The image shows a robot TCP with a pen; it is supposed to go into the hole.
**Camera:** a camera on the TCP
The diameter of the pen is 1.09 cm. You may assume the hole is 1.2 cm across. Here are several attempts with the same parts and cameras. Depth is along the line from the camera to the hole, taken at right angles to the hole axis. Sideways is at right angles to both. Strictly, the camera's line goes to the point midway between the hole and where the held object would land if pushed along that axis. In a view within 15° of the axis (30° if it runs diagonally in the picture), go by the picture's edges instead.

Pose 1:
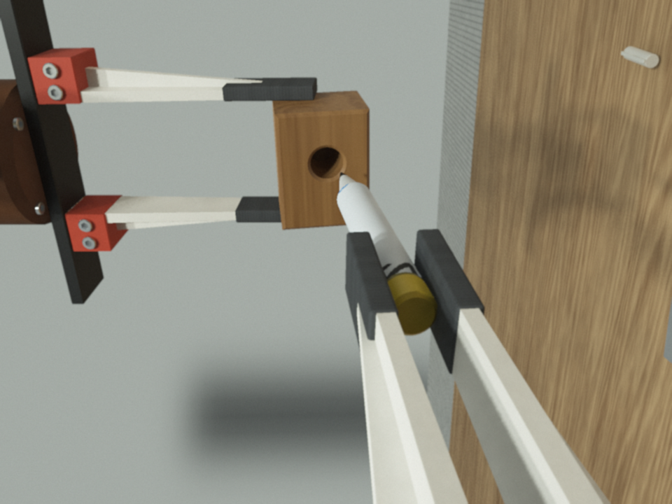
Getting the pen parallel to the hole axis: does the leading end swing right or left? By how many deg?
Right, 2.0°

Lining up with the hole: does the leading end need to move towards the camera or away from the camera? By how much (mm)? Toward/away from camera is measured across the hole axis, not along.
Towards, 1.4 mm

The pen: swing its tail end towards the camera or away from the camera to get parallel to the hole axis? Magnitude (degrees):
Away, 1.2°
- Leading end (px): [341, 173]
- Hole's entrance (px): [327, 164]
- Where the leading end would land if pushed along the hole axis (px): [337, 164]

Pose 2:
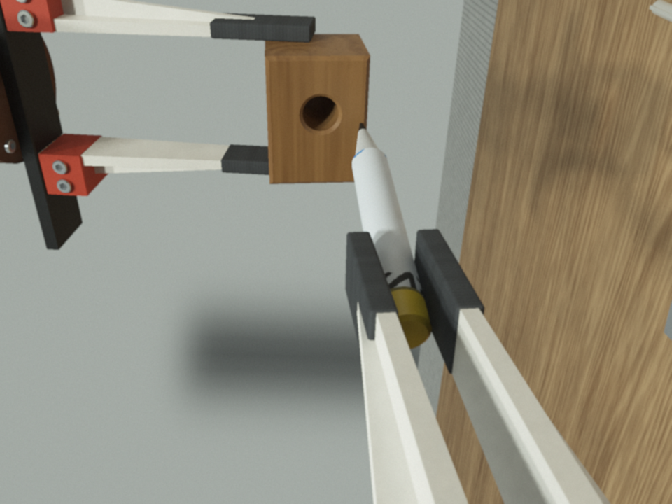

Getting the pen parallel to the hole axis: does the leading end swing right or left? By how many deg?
Left, 3.1°

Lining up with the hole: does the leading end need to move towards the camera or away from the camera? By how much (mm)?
Towards, 7.1 mm

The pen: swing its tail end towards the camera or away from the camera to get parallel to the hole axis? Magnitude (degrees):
Towards, 6.0°
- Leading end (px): [361, 124]
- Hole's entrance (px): [320, 114]
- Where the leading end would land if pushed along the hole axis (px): [360, 123]

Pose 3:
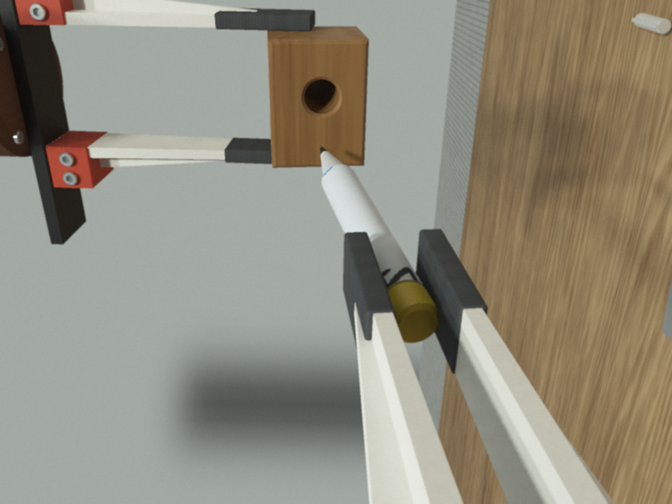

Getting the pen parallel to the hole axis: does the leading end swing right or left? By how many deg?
Right, 5.4°

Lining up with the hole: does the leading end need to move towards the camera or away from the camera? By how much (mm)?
Towards, 13.7 mm

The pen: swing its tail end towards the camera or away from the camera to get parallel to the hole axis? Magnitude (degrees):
Towards, 6.4°
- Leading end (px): [321, 148]
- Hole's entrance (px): [321, 97]
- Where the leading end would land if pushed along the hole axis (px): [318, 138]

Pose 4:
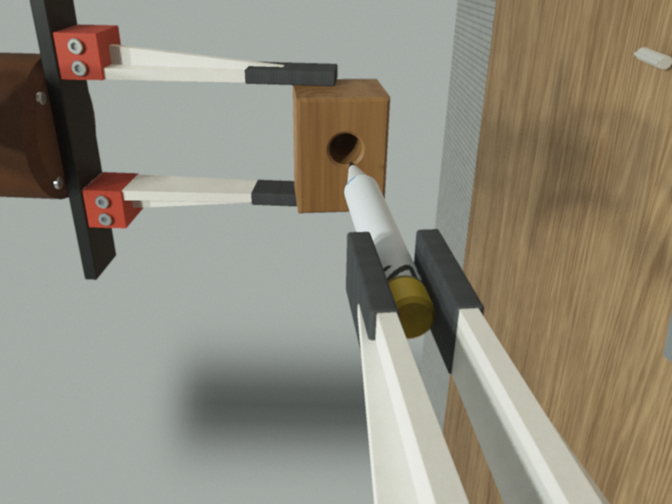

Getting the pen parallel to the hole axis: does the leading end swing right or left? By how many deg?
0.0°

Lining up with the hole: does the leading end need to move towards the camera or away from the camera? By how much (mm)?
0.0 mm

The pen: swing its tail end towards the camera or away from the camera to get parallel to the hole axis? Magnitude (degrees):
0.0°
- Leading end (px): [351, 163]
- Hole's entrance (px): [345, 149]
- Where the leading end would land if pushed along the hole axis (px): [345, 149]

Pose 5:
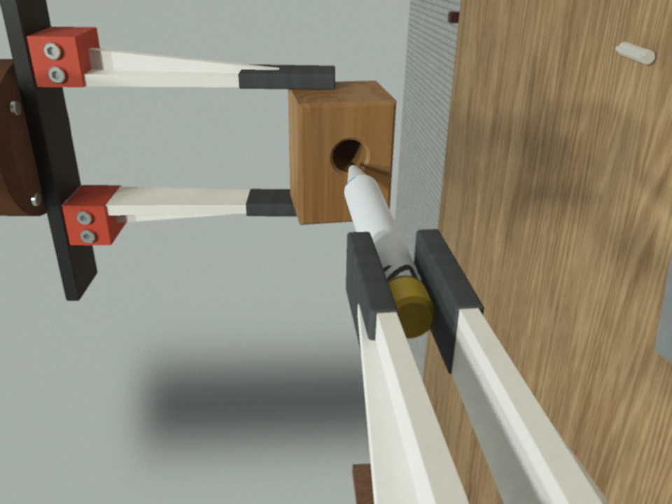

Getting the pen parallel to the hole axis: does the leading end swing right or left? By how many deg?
Left, 3.4°

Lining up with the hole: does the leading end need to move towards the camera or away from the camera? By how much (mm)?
Towards, 1.5 mm

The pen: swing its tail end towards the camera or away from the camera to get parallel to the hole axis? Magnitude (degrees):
Away, 2.5°
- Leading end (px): [351, 163]
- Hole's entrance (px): [350, 157]
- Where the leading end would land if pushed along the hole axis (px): [350, 161]

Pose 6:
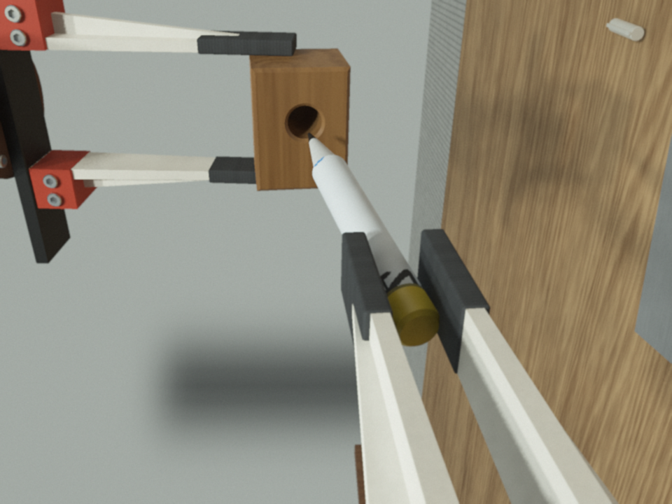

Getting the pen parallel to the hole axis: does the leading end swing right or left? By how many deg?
Right, 5.5°

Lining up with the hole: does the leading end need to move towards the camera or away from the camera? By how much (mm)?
Towards, 0.1 mm

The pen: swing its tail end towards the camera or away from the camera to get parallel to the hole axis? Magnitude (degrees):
Towards, 9.0°
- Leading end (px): [309, 134]
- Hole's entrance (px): [305, 123]
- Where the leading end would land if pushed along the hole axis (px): [305, 123]

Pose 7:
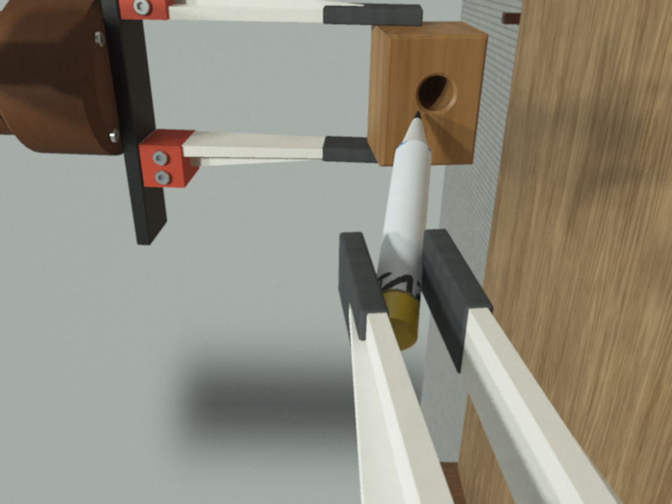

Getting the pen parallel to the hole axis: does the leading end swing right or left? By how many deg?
Left, 14.9°

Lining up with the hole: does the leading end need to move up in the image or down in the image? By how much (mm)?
Up, 4.8 mm

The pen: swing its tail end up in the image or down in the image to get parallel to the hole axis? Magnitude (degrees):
Up, 14.3°
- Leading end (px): [418, 112]
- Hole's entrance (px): [436, 94]
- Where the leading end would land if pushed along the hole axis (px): [415, 109]
